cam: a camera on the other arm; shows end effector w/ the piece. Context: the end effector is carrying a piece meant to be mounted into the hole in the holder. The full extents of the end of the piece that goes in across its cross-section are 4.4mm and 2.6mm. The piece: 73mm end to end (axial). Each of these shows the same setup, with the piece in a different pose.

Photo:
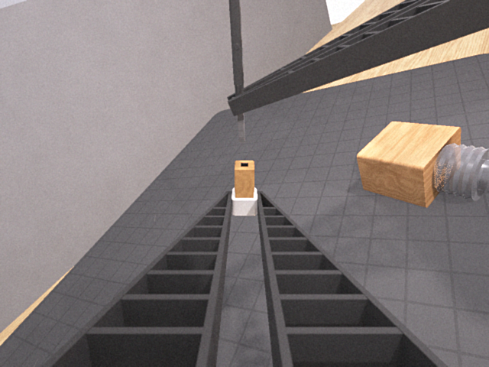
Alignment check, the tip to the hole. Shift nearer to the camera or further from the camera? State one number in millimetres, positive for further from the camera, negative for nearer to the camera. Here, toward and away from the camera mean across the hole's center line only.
2.3

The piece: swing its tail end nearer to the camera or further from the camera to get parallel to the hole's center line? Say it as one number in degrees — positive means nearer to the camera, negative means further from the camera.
0.0
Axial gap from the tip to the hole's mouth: 11.6 mm

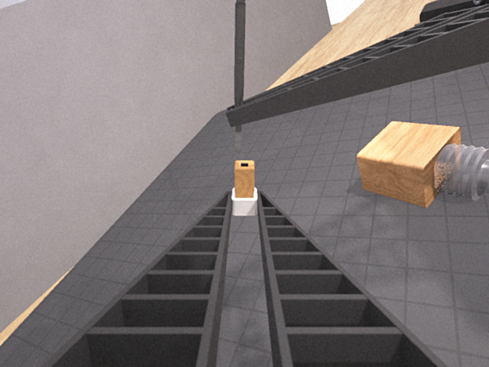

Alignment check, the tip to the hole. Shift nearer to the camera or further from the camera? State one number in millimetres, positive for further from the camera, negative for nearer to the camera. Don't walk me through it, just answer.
3.3

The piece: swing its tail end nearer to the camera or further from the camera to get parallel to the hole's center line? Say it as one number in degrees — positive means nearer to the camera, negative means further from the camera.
1.8
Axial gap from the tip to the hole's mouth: 6.8 mm
